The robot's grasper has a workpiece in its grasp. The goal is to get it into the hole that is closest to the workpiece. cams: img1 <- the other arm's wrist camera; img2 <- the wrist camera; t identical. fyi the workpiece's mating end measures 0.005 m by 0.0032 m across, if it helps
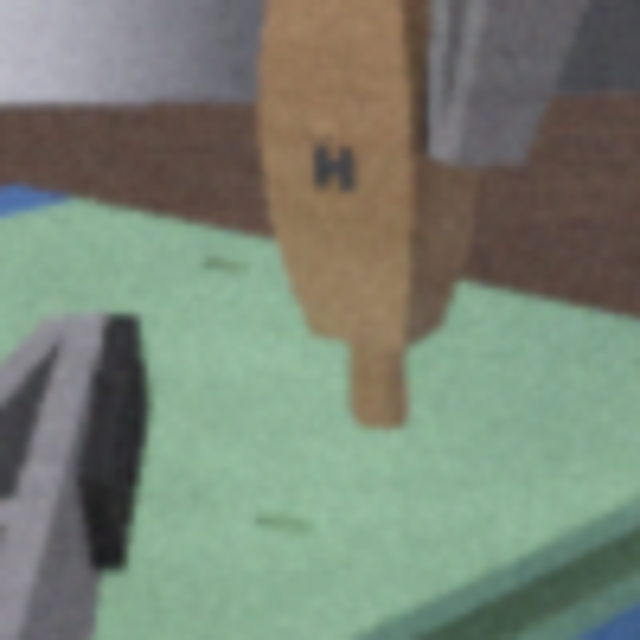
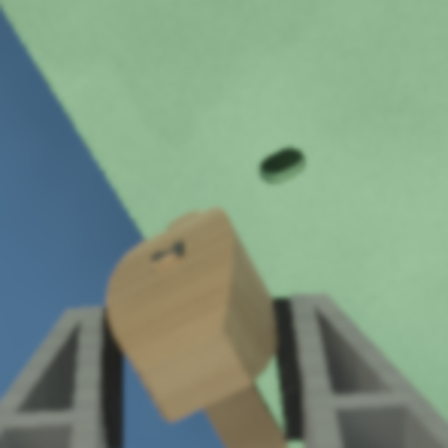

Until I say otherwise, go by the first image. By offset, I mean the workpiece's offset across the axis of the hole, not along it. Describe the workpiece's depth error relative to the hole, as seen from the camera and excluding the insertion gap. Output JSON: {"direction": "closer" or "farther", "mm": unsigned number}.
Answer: {"direction": "closer", "mm": 8.9}

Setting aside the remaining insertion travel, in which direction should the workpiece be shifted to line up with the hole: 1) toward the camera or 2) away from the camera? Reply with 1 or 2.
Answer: 2

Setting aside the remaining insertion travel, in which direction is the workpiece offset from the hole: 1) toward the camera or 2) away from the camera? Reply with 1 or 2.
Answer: 1

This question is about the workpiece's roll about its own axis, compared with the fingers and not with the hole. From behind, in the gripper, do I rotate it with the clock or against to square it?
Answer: with

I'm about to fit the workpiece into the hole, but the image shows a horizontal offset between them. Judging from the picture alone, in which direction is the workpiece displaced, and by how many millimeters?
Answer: Right, 7.2 mm.

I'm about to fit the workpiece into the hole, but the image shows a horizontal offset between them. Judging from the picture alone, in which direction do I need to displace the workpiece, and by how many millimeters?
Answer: Left, 7.2 mm.

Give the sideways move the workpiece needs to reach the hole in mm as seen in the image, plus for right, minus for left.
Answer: -7.2 mm

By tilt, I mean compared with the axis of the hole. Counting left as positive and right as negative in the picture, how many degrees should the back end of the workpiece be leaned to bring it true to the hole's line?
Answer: -6°

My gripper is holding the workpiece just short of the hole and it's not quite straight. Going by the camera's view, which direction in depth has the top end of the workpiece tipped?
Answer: Toward the camera

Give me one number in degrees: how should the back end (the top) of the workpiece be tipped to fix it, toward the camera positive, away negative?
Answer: -4°
